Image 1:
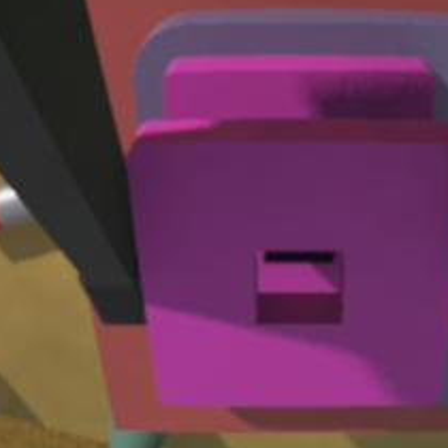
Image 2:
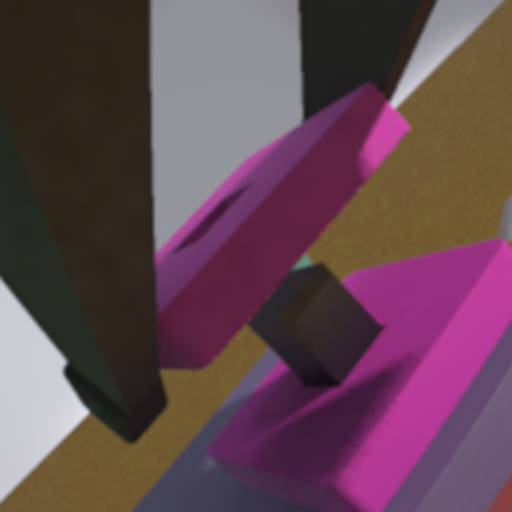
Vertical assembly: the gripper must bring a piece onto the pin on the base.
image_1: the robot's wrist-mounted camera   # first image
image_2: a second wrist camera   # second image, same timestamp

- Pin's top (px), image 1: (299, 233)
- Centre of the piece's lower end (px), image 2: (249, 259)
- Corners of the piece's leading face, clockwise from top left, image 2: (275, 191), (415, 123), (205, 371), (114, 370)
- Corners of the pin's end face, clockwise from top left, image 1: (262, 201), (335, 201), (334, 263), (263, 263)
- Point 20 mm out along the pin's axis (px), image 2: (197, 204)
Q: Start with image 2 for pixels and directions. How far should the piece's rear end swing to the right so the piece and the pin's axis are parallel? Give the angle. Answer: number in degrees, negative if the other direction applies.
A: 0
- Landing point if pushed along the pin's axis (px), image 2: (282, 293)
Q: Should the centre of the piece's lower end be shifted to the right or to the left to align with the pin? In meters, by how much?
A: 0.0000 m
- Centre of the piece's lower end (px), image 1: (299, 257)
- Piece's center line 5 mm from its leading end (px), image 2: (228, 237)
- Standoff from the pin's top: 0.0079 m
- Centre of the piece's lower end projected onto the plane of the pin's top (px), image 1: (299, 233)
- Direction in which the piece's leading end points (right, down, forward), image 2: [0.68, 0.70, 0.21]
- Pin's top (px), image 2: (282, 293)
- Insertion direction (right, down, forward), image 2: [0.68, 0.70, 0.21]
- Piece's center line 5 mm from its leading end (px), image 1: (299, 274)
